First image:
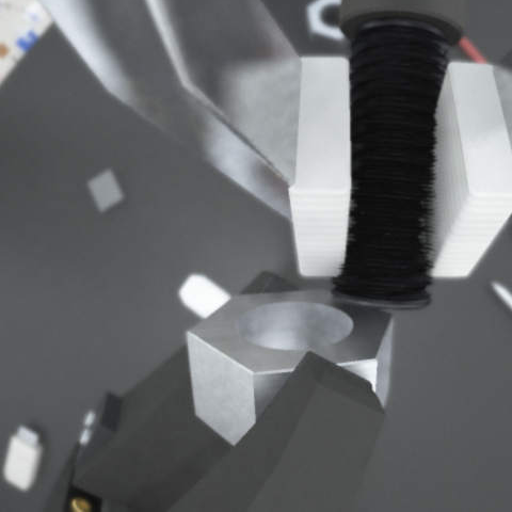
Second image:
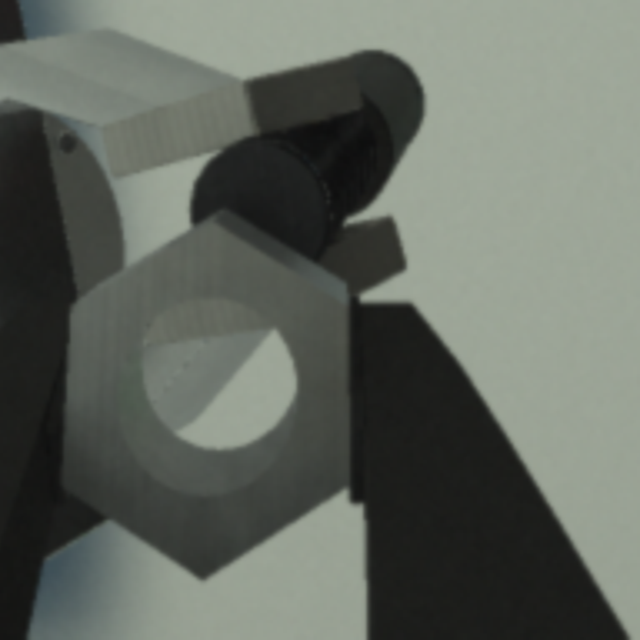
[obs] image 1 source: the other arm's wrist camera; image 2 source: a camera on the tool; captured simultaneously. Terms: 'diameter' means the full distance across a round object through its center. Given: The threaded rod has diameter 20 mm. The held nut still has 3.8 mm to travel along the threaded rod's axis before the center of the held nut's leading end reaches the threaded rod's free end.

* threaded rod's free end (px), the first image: (380, 300)
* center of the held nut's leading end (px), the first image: (294, 323)
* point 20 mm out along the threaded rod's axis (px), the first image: (369, 398)
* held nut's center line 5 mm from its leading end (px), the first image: (294, 348)
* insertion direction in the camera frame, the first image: [0.08, -1.00, -0.02]
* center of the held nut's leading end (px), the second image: (221, 360)
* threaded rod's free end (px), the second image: (258, 215)
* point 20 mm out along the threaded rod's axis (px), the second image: (219, 253)
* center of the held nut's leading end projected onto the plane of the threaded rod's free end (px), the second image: (229, 350)
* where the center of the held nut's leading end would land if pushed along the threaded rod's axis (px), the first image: (295, 302)
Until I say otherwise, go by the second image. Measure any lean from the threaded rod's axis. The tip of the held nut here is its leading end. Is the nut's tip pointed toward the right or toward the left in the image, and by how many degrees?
Toward the left, 9°
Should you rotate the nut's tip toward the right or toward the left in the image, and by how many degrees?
Toward the right, 9°
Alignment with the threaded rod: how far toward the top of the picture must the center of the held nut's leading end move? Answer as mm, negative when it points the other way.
17.2
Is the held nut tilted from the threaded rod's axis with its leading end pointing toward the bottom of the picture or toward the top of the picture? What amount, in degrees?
7° down
